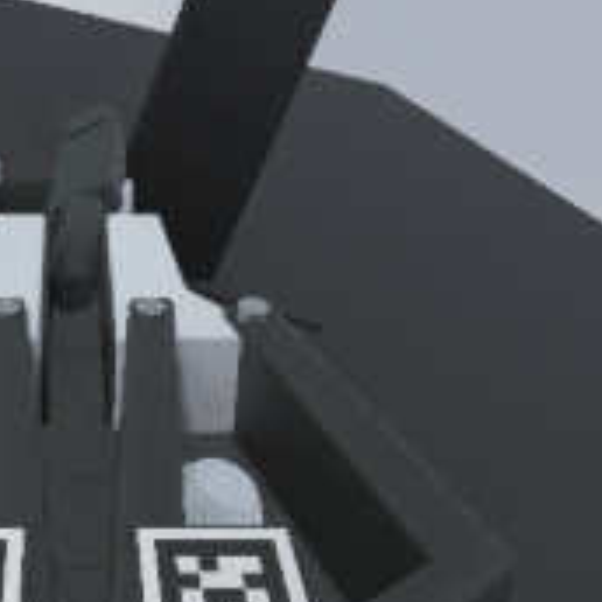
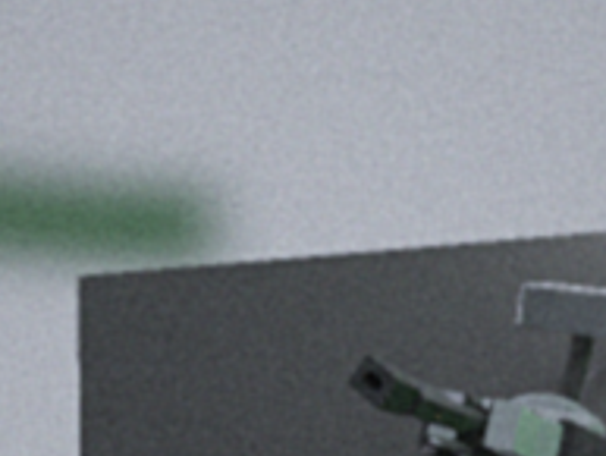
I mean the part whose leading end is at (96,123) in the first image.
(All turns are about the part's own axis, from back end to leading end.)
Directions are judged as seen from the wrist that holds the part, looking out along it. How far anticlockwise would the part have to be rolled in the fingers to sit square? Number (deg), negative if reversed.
-28
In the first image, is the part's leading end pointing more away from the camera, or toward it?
away
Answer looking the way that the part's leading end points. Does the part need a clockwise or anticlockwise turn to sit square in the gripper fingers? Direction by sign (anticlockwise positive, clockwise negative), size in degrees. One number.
-28
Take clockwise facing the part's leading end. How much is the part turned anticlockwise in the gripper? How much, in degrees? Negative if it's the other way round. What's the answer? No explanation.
-28
